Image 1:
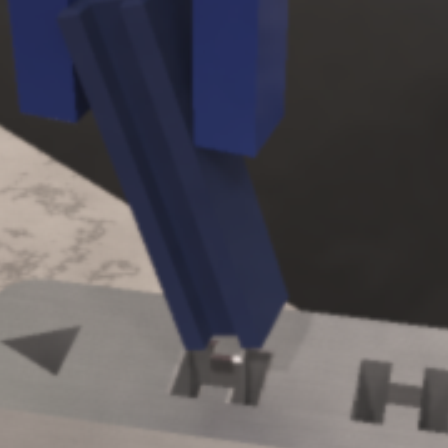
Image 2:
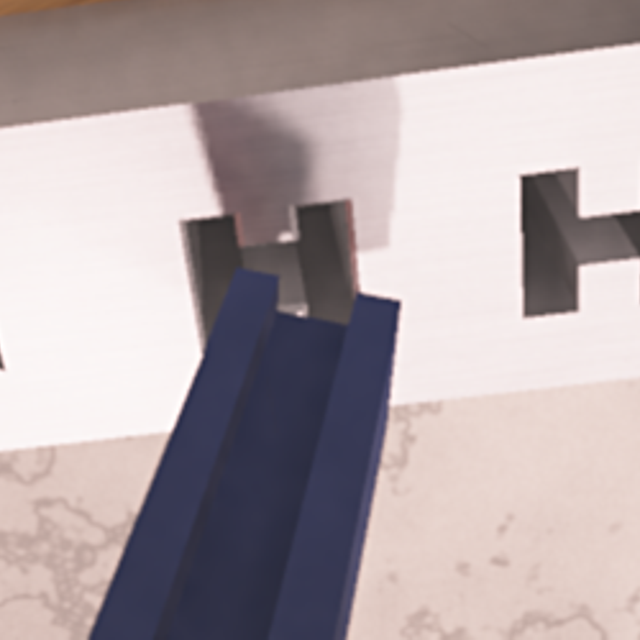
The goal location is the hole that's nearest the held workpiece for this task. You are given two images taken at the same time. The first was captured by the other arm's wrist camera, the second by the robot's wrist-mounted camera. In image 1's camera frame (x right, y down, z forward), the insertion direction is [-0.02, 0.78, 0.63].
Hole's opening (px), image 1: (221, 370)
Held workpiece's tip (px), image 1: (238, 327)
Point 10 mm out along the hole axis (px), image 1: (222, 334)
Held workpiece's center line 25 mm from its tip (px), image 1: (203, 227)
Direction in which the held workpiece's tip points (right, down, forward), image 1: [0.28, 0.79, 0.55]
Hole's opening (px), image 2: (273, 279)
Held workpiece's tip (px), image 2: (314, 341)
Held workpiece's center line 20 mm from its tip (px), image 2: (275, 477)
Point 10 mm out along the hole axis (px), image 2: (281, 334)
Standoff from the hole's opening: 12.3 mm
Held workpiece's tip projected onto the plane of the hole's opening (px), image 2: (302, 273)
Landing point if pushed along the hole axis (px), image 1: (237, 371)
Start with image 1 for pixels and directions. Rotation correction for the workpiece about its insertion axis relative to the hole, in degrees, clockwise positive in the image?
-8.6
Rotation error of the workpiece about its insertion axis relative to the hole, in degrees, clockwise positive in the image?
+8.6
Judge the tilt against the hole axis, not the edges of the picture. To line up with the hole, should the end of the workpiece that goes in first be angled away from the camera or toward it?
away
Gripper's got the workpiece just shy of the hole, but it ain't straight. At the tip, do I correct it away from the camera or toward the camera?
Away
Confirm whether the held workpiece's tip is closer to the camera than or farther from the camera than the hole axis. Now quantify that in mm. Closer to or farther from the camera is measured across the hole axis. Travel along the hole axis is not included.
0.3 mm closer
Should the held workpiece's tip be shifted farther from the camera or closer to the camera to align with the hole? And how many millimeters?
0.3 mm farther
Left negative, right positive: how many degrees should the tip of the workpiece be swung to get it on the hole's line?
-17.4°
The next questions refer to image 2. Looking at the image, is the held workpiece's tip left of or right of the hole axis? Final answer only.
Right
